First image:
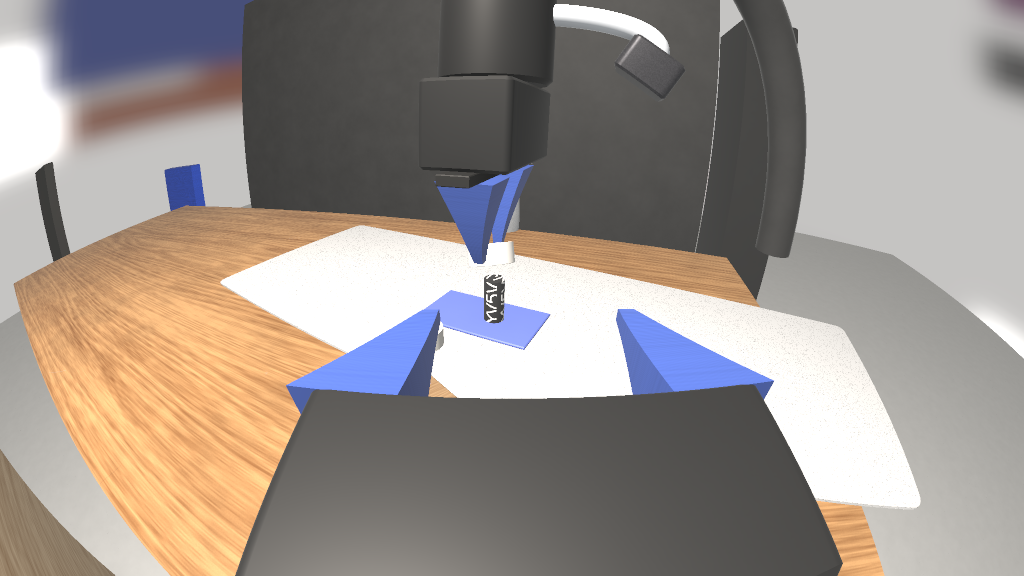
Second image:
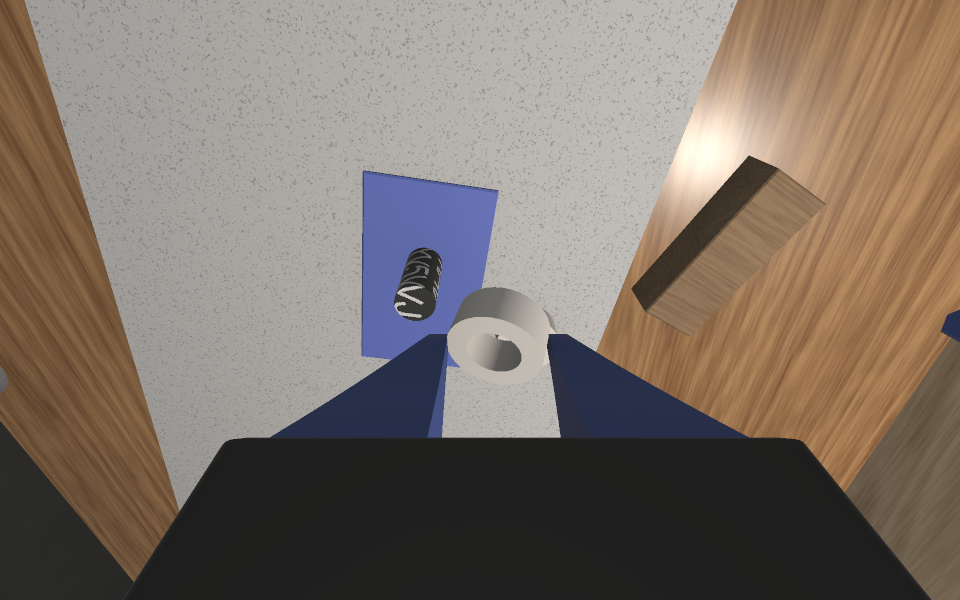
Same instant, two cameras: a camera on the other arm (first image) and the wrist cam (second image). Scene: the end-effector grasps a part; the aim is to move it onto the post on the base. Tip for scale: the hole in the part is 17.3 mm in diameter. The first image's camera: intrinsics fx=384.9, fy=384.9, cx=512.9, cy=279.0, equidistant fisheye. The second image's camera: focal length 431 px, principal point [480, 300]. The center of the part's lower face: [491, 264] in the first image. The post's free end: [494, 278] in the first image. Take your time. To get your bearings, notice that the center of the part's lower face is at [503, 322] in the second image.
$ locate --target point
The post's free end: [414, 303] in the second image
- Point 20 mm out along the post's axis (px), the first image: [495, 254]
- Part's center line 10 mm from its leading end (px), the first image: [490, 248]
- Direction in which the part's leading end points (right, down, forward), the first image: [0.08, 0.99, 0.11]
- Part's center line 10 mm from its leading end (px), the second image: [496, 344]
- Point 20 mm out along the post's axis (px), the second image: [407, 333]
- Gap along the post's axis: 2.56 cm
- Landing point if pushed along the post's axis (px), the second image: [500, 284]
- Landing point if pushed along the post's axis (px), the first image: [491, 298]

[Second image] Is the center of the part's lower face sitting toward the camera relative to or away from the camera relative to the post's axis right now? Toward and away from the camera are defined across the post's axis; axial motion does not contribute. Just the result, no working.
Toward

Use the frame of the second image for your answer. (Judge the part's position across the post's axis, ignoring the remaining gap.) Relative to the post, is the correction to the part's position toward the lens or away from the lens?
Away from the lens

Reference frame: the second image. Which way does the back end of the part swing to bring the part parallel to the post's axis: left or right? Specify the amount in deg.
Right, 14°

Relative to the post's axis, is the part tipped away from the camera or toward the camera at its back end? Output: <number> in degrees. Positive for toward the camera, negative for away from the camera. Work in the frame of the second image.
-13

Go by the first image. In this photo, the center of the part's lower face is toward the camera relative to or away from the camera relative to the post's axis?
Toward

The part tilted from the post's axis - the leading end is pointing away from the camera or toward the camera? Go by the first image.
Toward

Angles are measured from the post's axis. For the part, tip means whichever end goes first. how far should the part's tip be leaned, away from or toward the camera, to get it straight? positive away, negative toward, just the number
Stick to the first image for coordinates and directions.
+18°
